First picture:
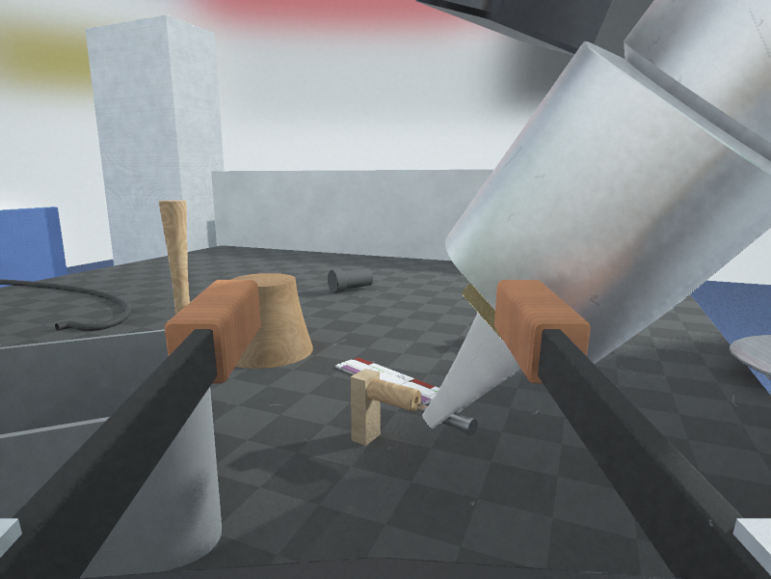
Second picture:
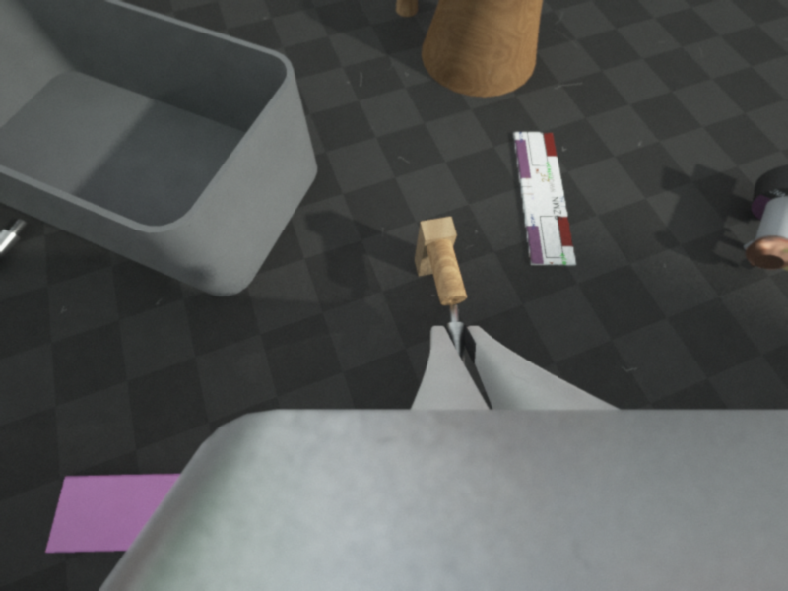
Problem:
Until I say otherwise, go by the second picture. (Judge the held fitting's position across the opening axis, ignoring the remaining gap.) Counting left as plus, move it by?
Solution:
-0.7 mm

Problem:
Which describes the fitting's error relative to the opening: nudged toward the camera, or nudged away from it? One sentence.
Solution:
It's nudged away from the camera.

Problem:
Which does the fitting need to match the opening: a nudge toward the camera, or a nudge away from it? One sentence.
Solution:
It needs a nudge toward the camera.

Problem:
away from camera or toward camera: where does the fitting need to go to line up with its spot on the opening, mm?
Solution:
toward camera, 2.8 mm

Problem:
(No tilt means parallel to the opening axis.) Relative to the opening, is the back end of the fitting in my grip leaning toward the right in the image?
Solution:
No

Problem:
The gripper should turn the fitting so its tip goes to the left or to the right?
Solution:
So the tip goes to the left.

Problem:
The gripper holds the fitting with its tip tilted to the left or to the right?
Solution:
The tip is tilted to the right.

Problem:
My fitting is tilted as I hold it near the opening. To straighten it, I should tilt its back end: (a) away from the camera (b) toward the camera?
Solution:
a
